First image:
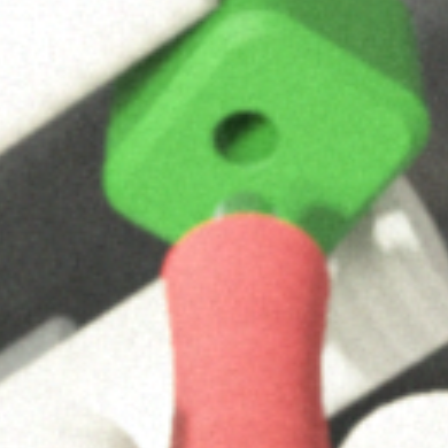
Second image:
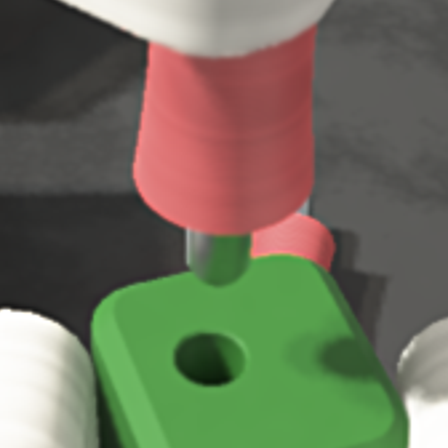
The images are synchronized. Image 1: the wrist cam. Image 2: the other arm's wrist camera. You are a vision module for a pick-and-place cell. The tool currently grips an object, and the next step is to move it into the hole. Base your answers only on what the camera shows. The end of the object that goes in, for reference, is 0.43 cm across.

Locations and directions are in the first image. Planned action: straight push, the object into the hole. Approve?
Yes. It's lined up and straight, so guide it straight in.
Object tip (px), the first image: [246, 210]
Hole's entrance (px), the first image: [246, 139]
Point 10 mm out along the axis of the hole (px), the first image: [247, 218]
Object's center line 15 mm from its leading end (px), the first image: [247, 344]
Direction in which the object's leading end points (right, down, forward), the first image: [0.01, -0.52, 0.85]
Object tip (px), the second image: [218, 267]
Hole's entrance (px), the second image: [210, 357]
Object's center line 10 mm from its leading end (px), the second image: [225, 155]
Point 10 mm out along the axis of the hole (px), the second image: [217, 256]
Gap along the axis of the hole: 8.9 mm
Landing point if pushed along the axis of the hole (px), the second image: [211, 358]
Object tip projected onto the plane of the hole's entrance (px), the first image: [246, 140]
